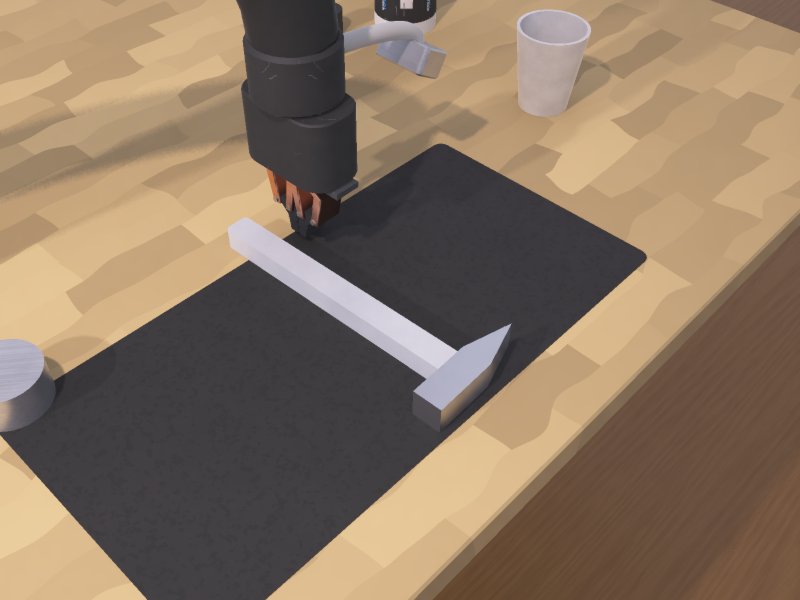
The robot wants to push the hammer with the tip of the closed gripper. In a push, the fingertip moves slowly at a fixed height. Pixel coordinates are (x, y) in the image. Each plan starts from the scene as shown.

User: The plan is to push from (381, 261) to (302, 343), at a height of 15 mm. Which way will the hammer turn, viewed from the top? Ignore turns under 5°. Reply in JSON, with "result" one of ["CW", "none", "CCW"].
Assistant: {"result": "CCW"}

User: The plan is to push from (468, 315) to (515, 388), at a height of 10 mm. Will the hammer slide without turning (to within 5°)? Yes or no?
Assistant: No

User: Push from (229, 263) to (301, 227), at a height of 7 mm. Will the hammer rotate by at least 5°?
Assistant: Yes.

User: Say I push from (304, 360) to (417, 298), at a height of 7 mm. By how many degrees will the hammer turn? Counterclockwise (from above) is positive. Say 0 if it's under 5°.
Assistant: -45

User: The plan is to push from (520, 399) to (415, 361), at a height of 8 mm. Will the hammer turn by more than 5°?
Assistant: No.

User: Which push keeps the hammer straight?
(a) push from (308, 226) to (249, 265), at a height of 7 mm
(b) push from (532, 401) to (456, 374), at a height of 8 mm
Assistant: (b)

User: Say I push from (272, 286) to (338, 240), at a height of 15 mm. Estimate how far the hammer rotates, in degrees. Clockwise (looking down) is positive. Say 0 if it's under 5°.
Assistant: 24

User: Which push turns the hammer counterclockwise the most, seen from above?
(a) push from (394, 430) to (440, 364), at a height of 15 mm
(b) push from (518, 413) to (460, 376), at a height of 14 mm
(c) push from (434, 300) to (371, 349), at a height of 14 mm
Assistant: (c)
